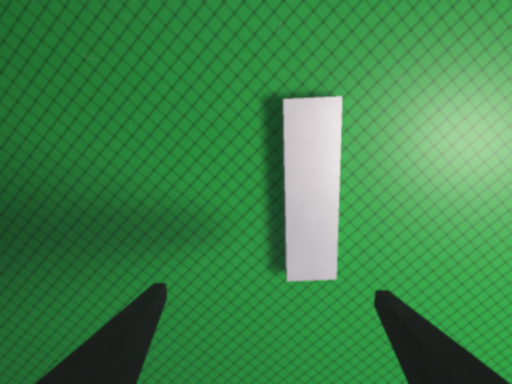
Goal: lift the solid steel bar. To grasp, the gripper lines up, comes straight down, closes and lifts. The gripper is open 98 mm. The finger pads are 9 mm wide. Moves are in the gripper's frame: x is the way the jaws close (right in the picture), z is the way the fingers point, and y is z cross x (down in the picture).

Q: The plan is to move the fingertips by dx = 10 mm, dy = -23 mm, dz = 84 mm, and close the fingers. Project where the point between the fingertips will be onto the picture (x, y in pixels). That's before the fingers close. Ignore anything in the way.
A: (282, 195)

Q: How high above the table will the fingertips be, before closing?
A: 2 mm

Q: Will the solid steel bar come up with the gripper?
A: Yes

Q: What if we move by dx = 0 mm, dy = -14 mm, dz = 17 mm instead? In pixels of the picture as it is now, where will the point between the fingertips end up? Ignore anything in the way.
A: (270, 249)

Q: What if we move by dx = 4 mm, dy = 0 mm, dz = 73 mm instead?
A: (272, 230)

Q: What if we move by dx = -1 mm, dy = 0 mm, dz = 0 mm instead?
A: (268, 293)

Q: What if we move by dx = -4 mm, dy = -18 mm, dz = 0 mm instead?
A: (265, 257)
